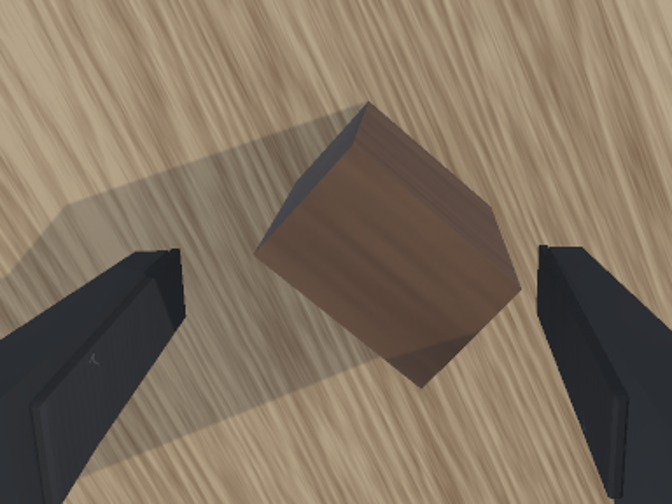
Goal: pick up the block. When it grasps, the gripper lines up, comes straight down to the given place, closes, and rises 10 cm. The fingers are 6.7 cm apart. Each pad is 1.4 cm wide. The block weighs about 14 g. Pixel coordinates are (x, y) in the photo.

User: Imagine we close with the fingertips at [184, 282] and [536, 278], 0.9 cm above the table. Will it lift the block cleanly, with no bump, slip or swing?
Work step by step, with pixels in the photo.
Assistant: Way in: clear.
The fingers overlap it by 2.3 cm from their tips.
They only catch its edge, so the first finger pushes it aside.
Answer: No
